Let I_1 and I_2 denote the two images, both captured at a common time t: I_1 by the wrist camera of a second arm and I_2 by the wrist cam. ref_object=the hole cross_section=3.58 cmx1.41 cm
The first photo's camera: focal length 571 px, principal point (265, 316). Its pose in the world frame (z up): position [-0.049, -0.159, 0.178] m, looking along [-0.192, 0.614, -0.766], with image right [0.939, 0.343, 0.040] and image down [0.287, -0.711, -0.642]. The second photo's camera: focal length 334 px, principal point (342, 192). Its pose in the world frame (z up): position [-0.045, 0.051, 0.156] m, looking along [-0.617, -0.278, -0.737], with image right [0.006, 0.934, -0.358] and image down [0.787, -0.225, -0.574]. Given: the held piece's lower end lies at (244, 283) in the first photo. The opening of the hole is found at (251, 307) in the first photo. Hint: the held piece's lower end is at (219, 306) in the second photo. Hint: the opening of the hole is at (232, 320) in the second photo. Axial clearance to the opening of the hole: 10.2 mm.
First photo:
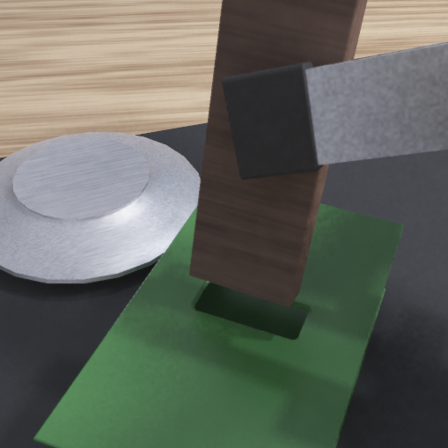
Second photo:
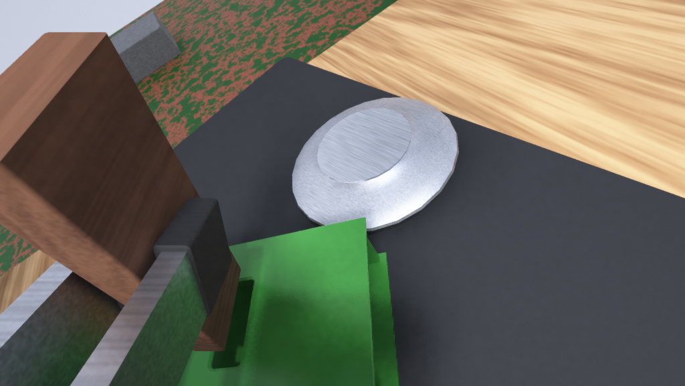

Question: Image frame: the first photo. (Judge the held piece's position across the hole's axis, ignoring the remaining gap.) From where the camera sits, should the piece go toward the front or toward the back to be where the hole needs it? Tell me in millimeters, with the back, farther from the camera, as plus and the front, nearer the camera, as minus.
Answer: -1.1 mm
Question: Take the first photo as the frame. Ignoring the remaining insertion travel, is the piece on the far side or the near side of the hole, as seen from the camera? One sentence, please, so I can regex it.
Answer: It is on the far side.
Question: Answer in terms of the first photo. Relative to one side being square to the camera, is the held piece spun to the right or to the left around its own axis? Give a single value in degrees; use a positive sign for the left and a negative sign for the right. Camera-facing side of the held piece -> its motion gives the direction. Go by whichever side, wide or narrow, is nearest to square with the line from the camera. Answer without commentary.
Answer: 16
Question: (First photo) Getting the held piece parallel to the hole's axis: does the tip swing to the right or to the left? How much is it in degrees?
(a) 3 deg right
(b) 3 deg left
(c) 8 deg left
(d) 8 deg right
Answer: d
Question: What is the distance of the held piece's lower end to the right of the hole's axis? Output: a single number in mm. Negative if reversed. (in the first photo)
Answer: -2.3
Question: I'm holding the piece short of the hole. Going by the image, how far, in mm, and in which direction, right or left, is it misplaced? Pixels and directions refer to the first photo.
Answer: 2.3 mm, left
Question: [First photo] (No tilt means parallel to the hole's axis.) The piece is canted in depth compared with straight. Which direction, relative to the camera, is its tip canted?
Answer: Toward the camera
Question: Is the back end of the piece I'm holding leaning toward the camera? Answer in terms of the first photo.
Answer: No.
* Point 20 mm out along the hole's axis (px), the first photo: (252, 263)
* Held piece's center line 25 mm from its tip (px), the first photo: (257, 208)
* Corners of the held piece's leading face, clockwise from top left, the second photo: (214, 267), (241, 267), (224, 351), (193, 351)
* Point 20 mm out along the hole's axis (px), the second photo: (200, 304)
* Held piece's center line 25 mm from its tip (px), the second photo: (197, 282)
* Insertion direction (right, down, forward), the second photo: [0.36, 0.57, 0.74]
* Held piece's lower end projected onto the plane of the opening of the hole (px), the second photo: (234, 314)
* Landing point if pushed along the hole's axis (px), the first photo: (244, 304)
